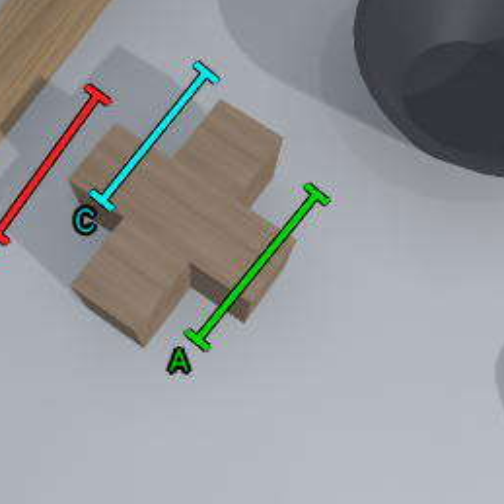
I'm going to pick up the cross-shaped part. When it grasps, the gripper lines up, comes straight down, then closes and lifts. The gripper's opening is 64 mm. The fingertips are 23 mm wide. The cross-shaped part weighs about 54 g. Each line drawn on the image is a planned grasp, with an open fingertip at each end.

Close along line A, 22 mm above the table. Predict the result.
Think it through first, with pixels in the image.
Open fingertips: [197, 340] and [316, 194]
Way in: clear.
The fingers overlap it by 5 mm from their tips.
Width at the pads: 26 mm
Once gripped, the pads press on it head-on.
Weight: about 54 g
Center of mass: [181, 225], 29 mm horizontally from the middle of where it's gripped
The pads can hold that.
Answer: It's held firmly, and lifts cleanly.
